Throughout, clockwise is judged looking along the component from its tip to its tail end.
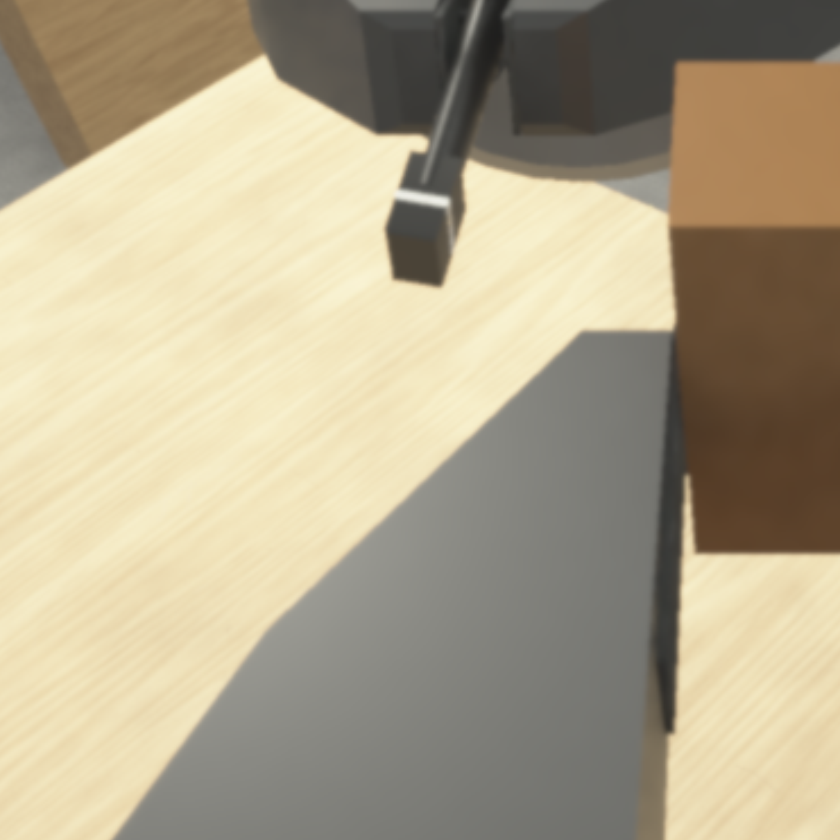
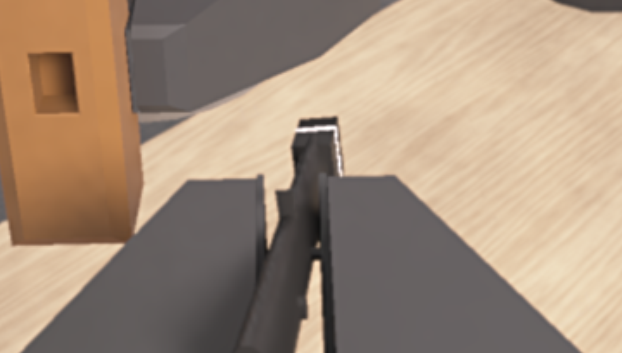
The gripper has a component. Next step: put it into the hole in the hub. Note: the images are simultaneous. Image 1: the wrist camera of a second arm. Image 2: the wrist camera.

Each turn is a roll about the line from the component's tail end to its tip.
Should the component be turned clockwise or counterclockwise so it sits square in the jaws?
Counterclockwise
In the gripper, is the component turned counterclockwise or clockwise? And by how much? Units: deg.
Clockwise, 6 degrees
